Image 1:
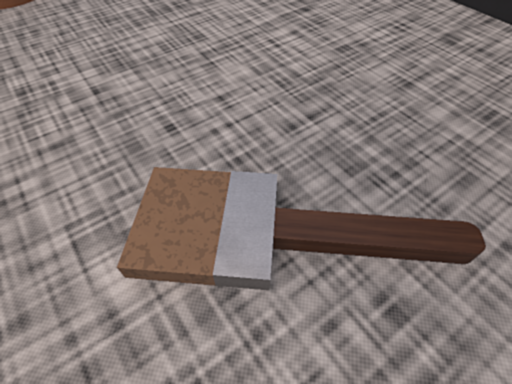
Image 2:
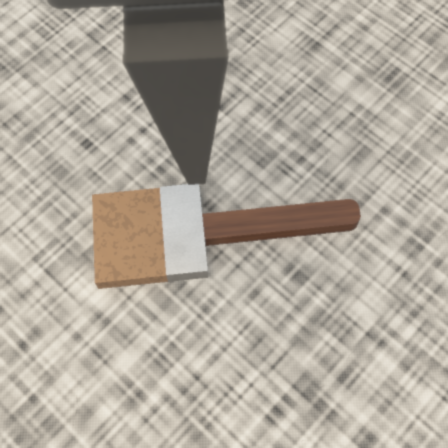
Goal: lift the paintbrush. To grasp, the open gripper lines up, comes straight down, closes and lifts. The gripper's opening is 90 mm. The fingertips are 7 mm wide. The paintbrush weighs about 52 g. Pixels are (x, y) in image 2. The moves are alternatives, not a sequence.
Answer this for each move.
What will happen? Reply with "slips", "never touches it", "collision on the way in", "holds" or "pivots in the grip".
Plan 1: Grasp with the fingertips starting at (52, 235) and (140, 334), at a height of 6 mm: slips
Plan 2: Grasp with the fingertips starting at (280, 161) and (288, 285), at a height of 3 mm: holds
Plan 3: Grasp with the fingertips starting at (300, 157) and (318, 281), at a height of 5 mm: holds
